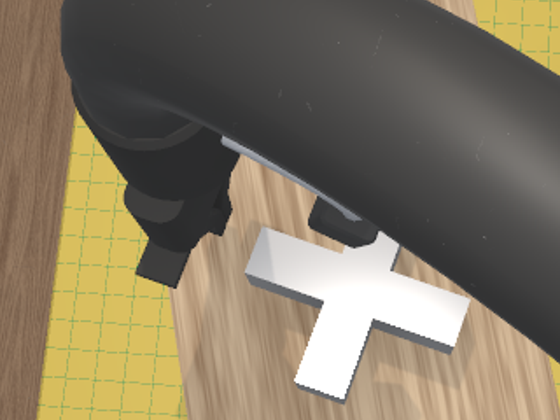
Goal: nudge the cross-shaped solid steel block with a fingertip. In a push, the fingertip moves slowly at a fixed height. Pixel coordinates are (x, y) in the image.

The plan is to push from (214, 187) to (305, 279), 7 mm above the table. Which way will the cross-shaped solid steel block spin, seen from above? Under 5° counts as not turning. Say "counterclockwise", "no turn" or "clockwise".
counterclockwise
